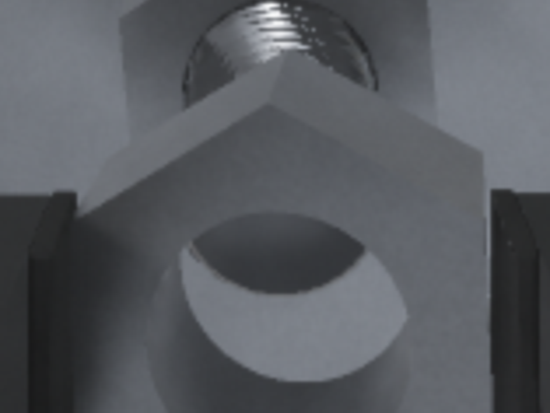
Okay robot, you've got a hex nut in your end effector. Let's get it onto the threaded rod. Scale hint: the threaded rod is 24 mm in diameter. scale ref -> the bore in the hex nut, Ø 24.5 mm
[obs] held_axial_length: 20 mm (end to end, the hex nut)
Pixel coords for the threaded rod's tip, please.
(281, 196)
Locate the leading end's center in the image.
(298, 262)
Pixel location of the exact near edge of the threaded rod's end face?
(279, 97)
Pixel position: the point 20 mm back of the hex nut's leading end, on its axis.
(278, 343)
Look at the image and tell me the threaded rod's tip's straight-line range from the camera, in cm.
21.2 cm
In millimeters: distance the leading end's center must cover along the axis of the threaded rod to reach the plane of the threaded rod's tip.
9.8 mm
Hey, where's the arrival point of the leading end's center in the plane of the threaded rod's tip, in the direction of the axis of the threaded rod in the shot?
(297, 223)
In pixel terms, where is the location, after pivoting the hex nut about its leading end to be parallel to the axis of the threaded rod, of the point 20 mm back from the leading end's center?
(301, 357)
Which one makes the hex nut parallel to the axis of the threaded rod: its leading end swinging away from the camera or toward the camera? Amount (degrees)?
Toward, 4°
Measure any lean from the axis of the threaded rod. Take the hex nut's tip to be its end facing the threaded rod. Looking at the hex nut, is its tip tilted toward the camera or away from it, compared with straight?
away
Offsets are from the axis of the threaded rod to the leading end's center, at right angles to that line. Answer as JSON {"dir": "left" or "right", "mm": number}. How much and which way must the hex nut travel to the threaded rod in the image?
{"dir": "left", "mm": 1.7}
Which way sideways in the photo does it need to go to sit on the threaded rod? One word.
left
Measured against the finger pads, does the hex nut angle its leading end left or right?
Right
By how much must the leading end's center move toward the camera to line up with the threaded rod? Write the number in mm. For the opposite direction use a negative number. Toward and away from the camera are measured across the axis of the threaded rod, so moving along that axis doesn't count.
3.0
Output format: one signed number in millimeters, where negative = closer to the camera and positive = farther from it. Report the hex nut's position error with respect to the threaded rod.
3.0
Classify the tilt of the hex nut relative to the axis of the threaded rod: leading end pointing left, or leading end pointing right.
Right
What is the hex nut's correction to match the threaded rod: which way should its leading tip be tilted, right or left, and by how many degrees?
Left, 6 degrees
